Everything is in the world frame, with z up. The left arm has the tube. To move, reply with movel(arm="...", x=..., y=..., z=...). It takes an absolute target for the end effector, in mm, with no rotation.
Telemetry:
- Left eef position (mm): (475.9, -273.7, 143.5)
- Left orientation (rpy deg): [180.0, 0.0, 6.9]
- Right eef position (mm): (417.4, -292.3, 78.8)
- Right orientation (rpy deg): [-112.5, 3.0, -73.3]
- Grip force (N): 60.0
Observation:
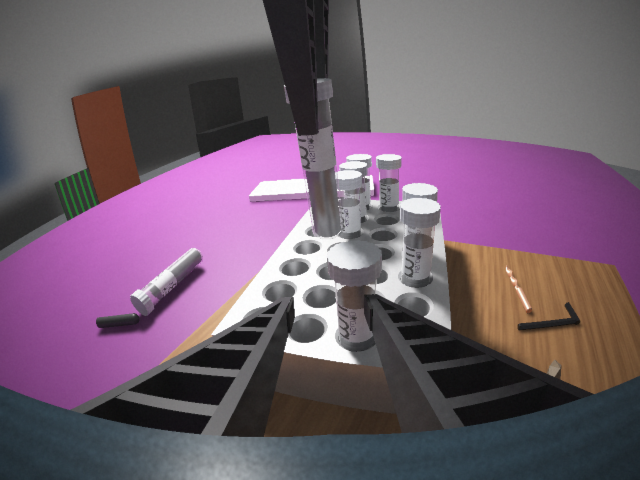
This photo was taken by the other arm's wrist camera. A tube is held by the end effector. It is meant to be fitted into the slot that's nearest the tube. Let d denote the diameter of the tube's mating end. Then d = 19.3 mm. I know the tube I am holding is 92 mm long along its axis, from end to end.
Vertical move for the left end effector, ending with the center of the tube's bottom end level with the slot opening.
movel(arm="left", x=475.9, y=-273.7, z=110.6)

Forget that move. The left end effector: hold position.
movel(arm="left", x=475.9, y=-273.7, z=143.5)
